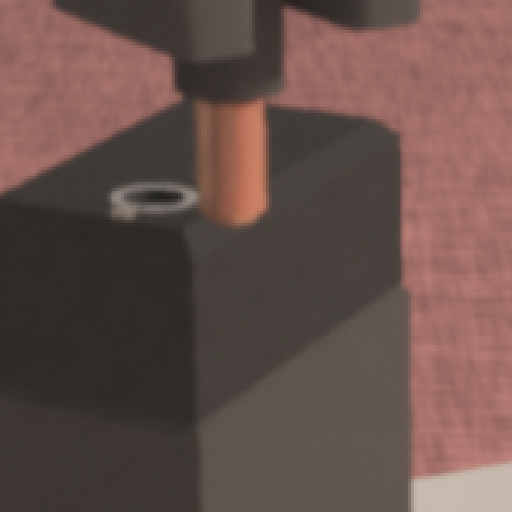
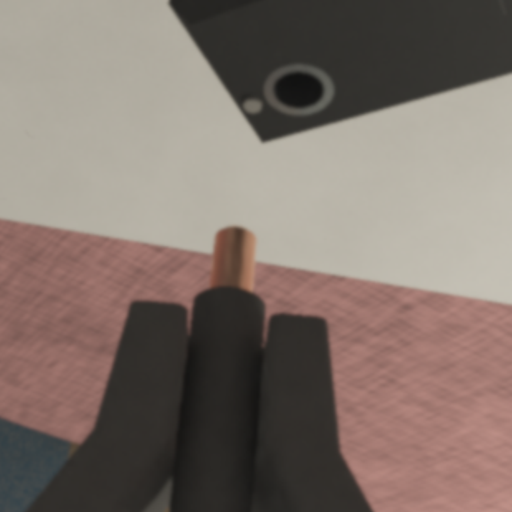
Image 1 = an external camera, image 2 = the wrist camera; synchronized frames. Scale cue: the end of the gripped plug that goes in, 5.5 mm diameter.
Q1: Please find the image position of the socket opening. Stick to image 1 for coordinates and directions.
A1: (154, 197)
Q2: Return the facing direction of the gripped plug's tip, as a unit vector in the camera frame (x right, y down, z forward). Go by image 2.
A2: [0.09, -0.88, 0.48]
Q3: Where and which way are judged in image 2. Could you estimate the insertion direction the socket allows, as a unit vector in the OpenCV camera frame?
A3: [0.09, -0.88, 0.48]
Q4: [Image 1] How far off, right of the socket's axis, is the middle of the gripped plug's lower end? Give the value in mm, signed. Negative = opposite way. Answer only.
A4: +6.6
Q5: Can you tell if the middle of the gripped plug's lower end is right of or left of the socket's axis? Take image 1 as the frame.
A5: Right
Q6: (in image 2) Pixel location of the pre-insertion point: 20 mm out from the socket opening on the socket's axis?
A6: (290, 235)
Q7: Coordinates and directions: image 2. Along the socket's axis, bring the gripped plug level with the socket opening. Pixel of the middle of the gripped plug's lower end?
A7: (238, 203)
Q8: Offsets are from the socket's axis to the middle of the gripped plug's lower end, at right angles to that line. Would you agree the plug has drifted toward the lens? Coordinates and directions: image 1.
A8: Yes
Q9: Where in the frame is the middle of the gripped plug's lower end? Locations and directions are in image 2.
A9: (235, 233)
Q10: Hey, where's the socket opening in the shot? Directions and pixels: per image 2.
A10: (298, 90)
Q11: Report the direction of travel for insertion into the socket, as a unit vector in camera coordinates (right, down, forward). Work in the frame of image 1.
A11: [0.05, 0.98, 0.17]
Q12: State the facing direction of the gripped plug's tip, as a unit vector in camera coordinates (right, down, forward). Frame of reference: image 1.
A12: [0.05, 0.98, 0.17]
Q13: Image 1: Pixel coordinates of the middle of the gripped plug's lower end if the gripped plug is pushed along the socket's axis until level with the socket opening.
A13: (233, 275)
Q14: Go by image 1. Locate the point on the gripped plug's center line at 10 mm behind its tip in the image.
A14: (229, 98)
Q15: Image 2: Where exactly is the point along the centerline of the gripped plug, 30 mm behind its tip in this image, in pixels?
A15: (216, 446)
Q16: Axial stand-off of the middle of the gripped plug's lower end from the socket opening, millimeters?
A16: 5.0 mm
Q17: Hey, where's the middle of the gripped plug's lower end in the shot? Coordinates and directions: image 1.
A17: (232, 217)
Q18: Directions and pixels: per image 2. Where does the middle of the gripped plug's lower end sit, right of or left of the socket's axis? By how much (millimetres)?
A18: Left, 6.2 mm
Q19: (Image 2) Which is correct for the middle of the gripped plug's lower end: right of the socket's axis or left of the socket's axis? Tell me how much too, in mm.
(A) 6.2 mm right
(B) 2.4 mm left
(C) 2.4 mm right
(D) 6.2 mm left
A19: D
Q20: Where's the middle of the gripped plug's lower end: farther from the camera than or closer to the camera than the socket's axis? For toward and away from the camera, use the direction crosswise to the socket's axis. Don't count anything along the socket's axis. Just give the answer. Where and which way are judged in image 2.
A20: Farther
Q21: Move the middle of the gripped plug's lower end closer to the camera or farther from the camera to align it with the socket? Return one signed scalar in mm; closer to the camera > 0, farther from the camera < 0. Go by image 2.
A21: +21.1
